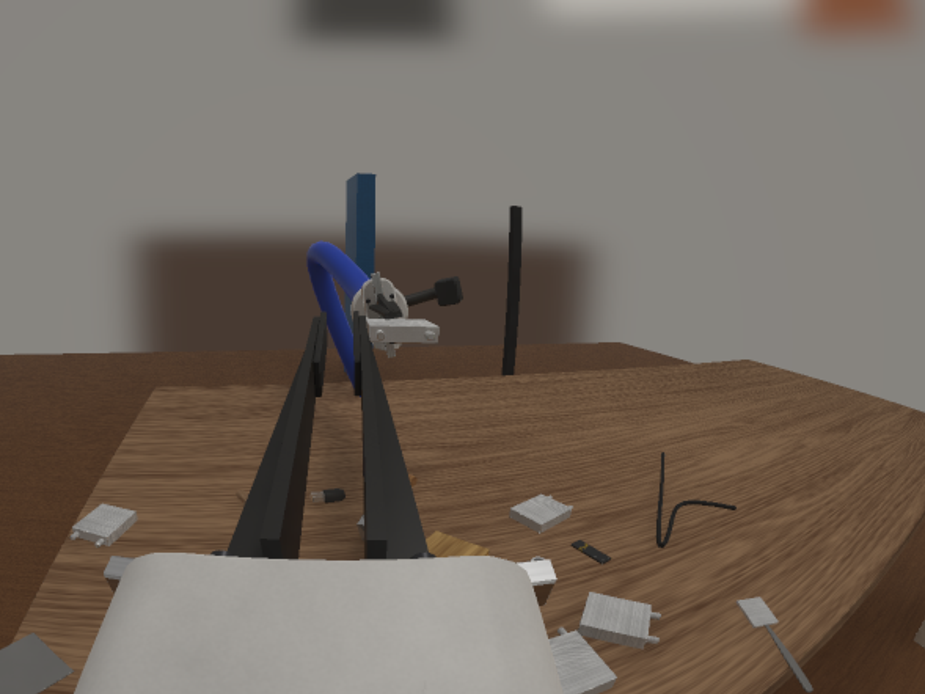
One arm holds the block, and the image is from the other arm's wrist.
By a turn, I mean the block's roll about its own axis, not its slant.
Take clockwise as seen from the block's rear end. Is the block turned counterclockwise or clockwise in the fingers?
Counterclockwise
